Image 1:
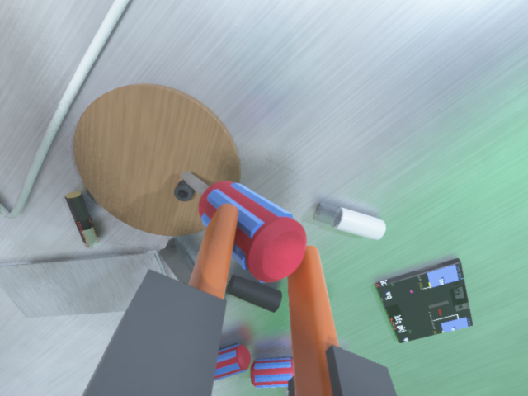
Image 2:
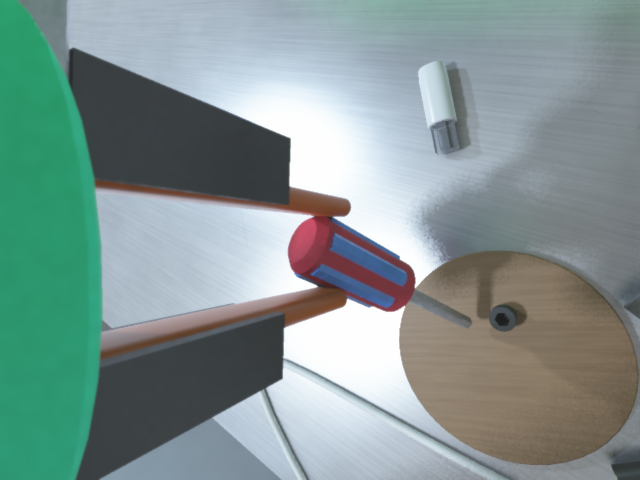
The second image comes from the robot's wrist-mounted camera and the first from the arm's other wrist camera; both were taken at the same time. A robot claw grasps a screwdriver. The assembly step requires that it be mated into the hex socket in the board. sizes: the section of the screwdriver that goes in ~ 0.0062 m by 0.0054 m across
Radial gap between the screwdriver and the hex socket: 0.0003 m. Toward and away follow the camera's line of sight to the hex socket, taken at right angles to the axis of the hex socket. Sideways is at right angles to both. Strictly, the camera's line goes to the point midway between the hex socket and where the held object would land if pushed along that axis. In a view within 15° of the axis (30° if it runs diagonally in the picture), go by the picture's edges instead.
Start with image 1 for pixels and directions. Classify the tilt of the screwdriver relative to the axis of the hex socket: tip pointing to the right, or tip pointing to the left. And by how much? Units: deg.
22° left
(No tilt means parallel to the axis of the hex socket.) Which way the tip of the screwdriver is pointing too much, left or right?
It points too much to the left.
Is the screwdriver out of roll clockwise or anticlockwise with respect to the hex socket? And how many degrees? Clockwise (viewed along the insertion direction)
11° clockwise
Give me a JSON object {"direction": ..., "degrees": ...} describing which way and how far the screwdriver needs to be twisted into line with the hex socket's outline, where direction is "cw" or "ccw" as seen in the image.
{"direction": "ccw", "degrees": 11}
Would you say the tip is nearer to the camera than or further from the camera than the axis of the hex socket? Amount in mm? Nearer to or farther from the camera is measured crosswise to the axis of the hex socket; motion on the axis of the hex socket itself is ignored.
15 mm nearer
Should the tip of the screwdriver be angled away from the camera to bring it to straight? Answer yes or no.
no
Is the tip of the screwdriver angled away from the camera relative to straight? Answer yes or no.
yes
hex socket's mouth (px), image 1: (183, 193)
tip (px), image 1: (185, 175)
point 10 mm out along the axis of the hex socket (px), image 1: (178, 202)
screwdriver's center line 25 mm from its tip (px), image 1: (199, 186)
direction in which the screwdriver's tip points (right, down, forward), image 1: [-0.52, -0.30, 0.80]
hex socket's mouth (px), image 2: (502, 319)
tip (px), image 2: (467, 323)
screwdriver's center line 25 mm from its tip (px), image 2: (436, 308)
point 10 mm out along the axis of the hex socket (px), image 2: (500, 323)
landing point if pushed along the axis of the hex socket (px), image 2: (468, 321)
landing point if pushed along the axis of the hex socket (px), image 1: (187, 172)
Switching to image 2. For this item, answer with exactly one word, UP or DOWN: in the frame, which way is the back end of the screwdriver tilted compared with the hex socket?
UP
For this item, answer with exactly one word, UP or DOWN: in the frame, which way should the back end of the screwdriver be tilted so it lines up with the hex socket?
DOWN
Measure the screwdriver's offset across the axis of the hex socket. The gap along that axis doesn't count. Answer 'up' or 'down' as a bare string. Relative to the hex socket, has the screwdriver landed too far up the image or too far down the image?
down
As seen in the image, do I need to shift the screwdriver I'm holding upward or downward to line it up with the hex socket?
upward
